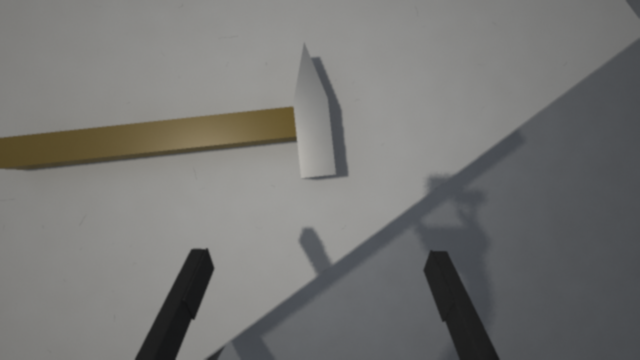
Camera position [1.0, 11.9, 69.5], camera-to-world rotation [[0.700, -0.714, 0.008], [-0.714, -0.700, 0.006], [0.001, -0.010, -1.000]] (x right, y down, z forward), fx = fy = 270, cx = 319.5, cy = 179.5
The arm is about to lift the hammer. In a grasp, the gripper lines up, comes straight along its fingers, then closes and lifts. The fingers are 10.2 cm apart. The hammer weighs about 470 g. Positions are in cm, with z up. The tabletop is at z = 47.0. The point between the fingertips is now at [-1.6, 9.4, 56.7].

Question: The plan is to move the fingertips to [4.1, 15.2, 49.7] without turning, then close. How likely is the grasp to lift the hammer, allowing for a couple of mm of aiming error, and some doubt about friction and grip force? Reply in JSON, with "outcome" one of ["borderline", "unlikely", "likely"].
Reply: {"outcome": "borderline"}

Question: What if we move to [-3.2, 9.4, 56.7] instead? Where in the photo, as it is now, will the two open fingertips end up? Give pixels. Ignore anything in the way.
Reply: [188, 281] and [403, 283]

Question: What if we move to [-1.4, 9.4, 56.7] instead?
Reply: [215, 253] and [430, 255]

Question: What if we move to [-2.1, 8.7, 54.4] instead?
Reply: [231, 261] and [414, 262]

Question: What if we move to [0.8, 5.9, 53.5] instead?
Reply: [303, 254] and [475, 255]
